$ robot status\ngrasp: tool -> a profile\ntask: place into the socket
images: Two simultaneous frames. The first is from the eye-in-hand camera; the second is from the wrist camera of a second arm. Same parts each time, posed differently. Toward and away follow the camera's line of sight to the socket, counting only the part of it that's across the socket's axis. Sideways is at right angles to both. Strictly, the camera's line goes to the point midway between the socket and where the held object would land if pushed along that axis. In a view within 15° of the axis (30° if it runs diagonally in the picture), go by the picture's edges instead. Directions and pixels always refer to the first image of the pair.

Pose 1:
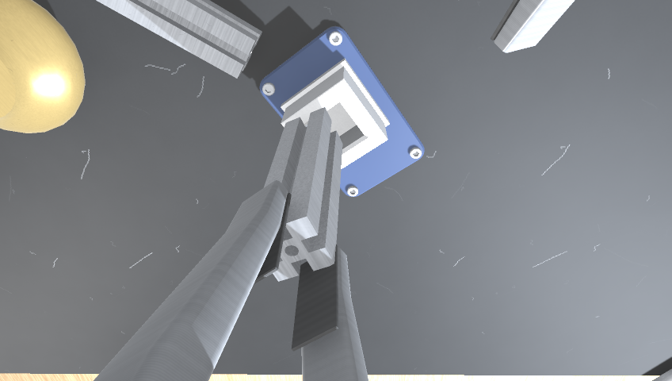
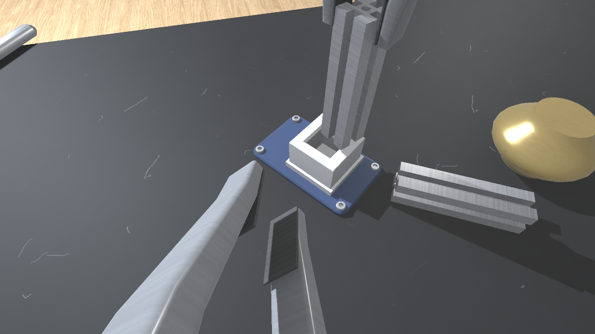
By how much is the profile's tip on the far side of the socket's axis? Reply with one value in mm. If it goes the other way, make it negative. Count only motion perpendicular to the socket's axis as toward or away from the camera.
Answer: 0.0
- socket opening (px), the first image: [334, 131]

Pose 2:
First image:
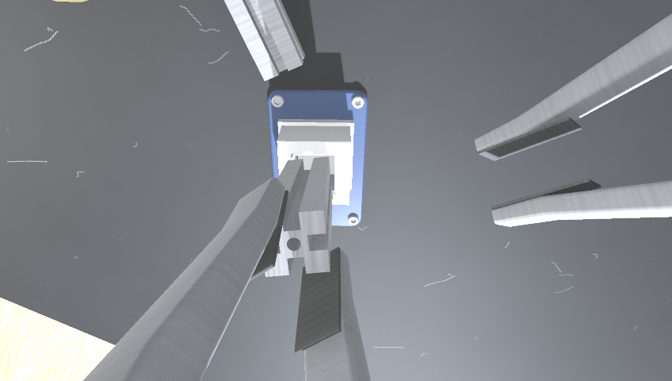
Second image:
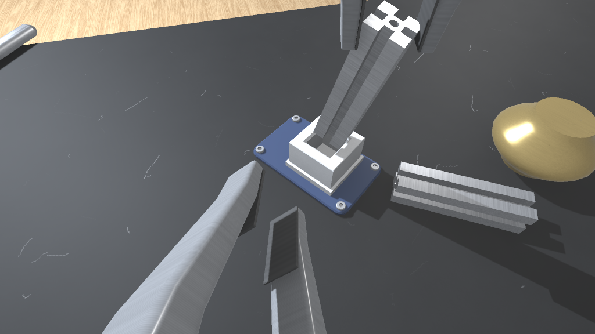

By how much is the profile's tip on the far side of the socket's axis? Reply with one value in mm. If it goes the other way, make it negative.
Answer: -3.0
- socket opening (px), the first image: [314, 174]

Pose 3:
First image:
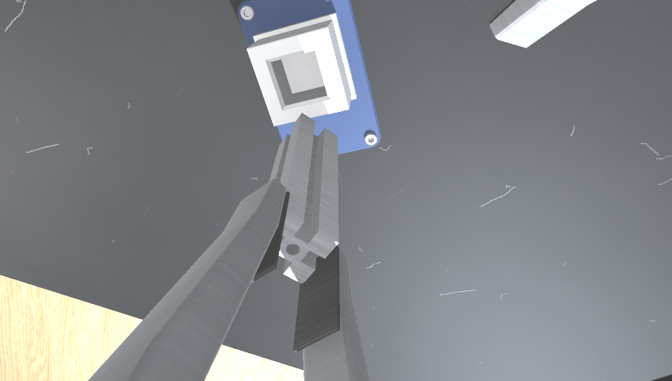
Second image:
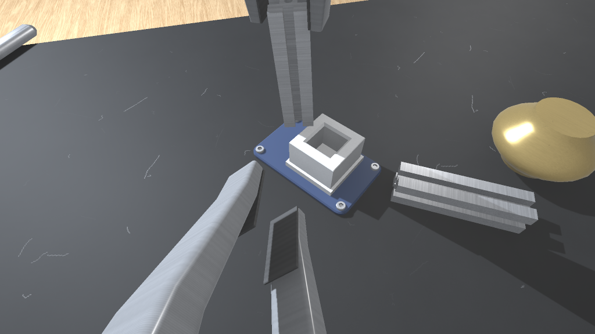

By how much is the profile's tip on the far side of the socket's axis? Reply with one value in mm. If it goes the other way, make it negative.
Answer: 24.1
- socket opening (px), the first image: [298, 80]

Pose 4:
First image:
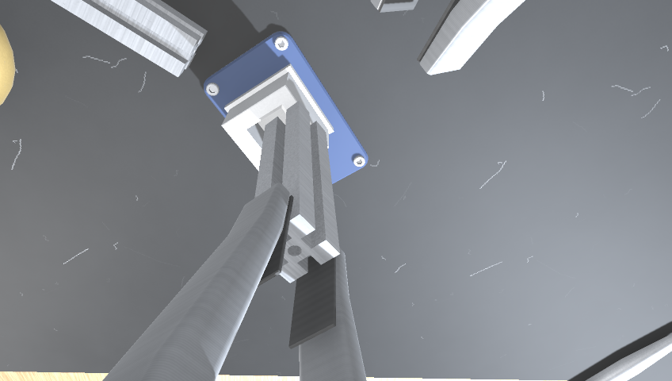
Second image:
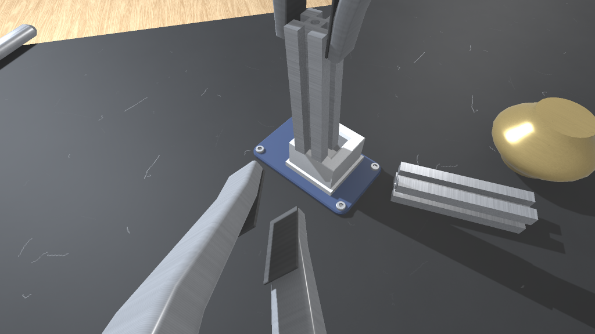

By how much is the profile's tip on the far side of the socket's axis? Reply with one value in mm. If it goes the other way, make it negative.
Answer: -7.5
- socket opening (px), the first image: [276, 137]

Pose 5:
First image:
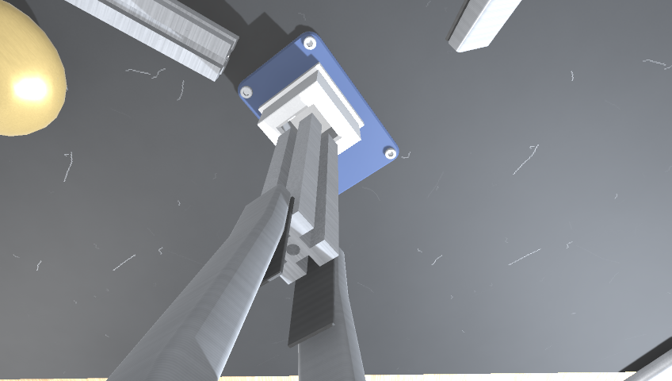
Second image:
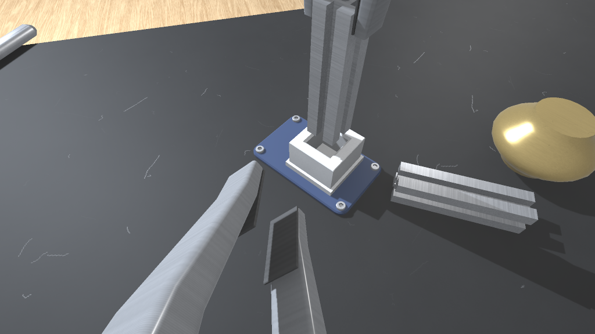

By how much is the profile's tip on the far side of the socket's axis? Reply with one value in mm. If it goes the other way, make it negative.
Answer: 0.0
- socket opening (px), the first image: [309, 132]

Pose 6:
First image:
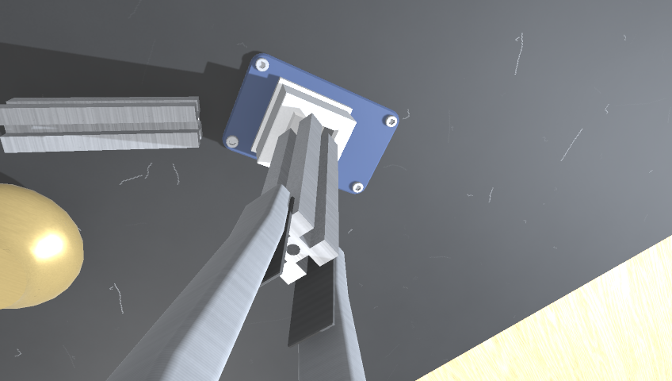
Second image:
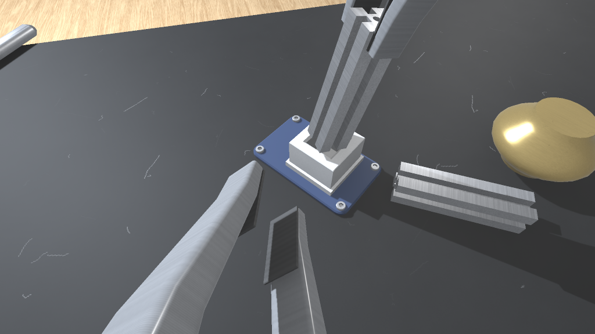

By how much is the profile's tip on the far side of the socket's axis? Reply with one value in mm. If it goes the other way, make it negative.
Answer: -1.6
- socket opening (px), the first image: [307, 142]
